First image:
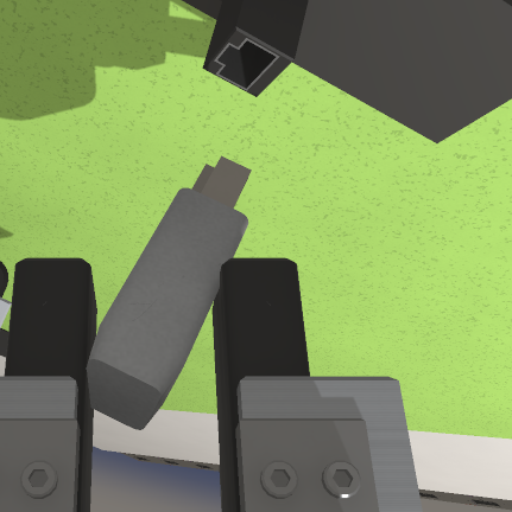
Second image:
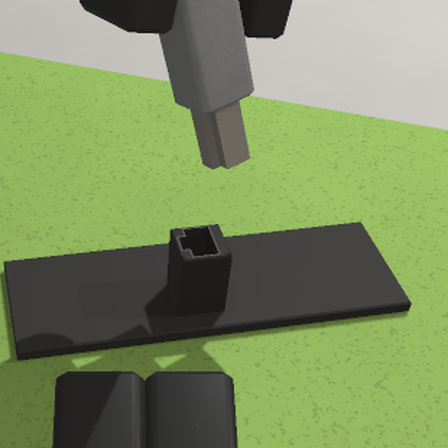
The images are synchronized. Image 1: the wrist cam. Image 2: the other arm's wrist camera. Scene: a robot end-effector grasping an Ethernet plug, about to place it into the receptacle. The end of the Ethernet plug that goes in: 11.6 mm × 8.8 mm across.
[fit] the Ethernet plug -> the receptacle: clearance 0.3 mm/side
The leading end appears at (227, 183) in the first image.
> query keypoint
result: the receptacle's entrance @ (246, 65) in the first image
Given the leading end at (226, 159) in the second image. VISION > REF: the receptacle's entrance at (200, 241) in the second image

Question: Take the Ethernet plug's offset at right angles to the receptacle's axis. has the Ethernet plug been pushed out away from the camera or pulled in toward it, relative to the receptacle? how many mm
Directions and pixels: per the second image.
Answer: pulled in toward the camera, 2 mm

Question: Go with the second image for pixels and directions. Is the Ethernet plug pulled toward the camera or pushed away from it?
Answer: pulled

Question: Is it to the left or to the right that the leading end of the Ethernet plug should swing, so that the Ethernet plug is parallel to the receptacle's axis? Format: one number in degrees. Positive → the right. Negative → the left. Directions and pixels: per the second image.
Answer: -18

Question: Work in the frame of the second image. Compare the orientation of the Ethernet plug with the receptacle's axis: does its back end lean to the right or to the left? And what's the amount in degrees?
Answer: 18° left

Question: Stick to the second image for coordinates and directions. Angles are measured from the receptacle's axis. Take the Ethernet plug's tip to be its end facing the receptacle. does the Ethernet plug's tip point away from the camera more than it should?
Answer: no

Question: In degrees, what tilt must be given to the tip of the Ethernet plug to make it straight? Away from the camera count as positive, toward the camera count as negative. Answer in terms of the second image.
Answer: +9°

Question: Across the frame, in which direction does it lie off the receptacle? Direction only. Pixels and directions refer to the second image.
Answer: right

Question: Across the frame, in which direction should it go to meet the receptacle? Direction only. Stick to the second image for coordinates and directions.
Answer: left

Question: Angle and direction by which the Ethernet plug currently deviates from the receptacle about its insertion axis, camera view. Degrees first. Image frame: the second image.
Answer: 15° counterclockwise

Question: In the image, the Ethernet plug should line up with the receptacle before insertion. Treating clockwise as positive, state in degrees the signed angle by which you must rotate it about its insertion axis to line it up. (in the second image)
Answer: +15°

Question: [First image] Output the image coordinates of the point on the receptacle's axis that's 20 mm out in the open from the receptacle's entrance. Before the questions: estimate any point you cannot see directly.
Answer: (226, 142)

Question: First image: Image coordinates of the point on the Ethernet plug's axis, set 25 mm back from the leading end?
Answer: (185, 264)

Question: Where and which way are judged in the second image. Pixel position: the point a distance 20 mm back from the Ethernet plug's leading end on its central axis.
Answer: (209, 76)

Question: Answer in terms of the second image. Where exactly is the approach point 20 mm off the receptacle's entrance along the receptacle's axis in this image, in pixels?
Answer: (207, 177)

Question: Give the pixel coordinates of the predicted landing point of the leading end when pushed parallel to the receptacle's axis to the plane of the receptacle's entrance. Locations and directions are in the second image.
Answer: (216, 246)

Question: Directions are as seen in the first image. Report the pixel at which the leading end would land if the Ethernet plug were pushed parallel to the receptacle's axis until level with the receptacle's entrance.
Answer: (253, 81)

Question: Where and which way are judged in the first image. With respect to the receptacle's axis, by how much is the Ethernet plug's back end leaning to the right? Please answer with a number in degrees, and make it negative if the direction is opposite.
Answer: -9

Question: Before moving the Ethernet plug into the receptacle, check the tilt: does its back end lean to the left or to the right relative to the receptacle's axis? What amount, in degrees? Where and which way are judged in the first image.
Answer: 9° left
